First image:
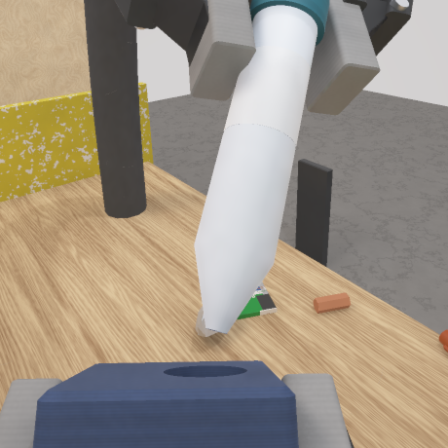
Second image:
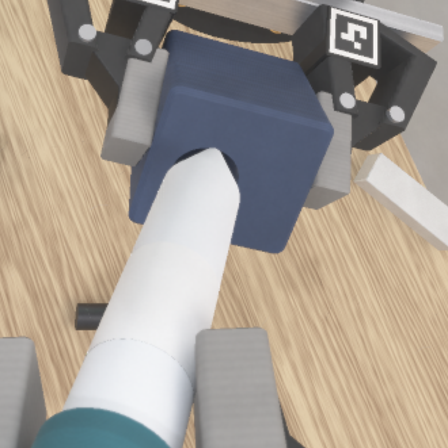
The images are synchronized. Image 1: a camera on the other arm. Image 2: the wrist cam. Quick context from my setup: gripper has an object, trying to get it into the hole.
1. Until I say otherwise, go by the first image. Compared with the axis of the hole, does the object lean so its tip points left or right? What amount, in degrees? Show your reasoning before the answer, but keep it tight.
Tip at [216, 331]
50 mm back along its center line: [266, 108]
If it were straight, that would be at [212, 94]
The difference has a component of 54.6 px right
At about 4.33 px/mm, that's 54.6 / 4.33 = 12.6 mm
Its rear end leans asin(12.6 / 50) = 15° that way, so its tip points left
=> Left, 15 deg

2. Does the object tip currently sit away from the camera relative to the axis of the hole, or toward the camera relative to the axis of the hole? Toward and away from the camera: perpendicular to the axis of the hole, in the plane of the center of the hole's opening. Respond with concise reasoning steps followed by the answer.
The first image: tip at [216, 331], hole at [205, 370]
The second image: tip at [213, 155], hole at [203, 178]
Let g be the gap along the axis, d the offset away from the first image's camera, and s the offset to the right in the first image
s ≈ 2.3 mm
In the first image it looks 6.9 mm out along the axis: 0.99 g + 0.12 d = 6.9
In the second image it looks -4.8 mm out along the axis: 0.56 g + 0.75 d - 0.35 s = -4.8
Solving: g = 8.4 mm, d = -11.6 mm
=> Toward

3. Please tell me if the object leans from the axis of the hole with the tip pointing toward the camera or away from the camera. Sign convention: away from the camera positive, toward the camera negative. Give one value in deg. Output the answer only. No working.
-5

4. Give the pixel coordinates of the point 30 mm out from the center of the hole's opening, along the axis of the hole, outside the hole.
[204, 228]

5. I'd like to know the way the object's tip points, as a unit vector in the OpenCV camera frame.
[-0.24, 0.89, -0.39]

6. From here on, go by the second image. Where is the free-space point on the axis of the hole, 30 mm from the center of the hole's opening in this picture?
[215, 262]

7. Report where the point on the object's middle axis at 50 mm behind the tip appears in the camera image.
[157, 321]

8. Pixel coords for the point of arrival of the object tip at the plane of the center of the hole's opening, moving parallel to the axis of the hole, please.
[210, 137]

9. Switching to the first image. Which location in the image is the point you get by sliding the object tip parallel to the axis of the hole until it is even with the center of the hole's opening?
[216, 379]

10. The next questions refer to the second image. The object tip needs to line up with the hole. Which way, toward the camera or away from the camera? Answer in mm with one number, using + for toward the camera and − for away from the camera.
-11.5

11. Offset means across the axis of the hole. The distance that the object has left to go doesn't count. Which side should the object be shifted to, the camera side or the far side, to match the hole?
The far side, 11.5 mm.
